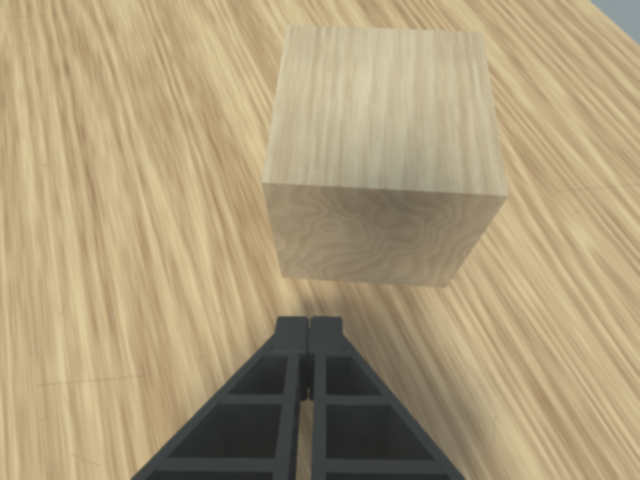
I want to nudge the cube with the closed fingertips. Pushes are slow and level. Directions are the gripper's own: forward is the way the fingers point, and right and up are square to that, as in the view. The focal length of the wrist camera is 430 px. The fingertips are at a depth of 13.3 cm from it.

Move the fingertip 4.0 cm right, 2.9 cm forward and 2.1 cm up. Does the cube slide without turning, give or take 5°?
No.
